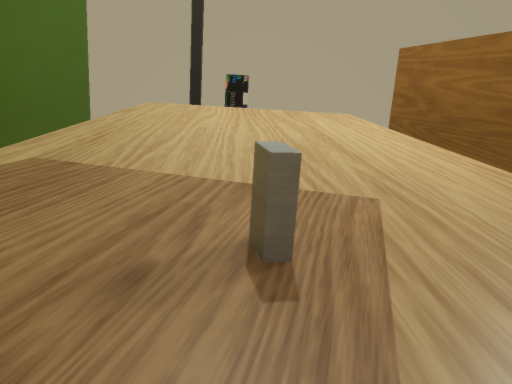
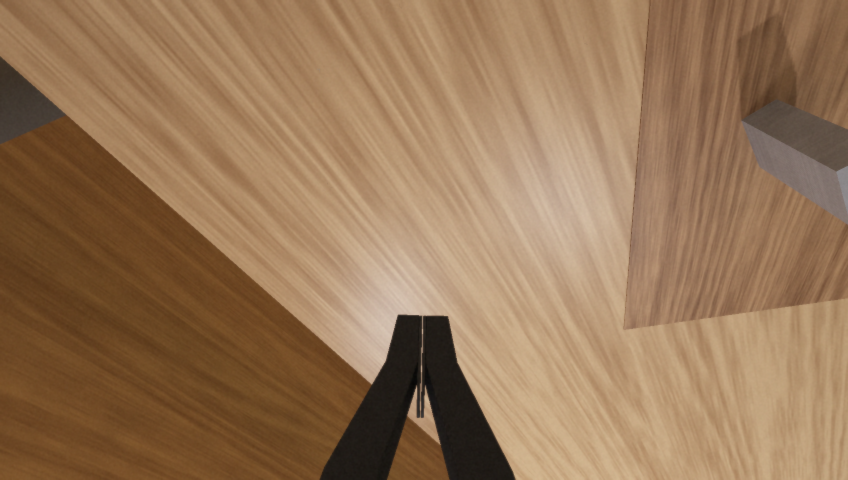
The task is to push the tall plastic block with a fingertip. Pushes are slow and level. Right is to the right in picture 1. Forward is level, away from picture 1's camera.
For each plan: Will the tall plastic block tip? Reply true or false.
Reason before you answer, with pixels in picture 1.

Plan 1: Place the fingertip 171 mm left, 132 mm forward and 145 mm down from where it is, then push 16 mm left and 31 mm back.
Center of mass: (273, 199)
Path: (285, 223) to (264, 237)
The push is 5 mm up, and the edge of the base is 17 mm past the center of mass.
Tipping takes table friction over about 3.4, and most tables have less.
Answer: false
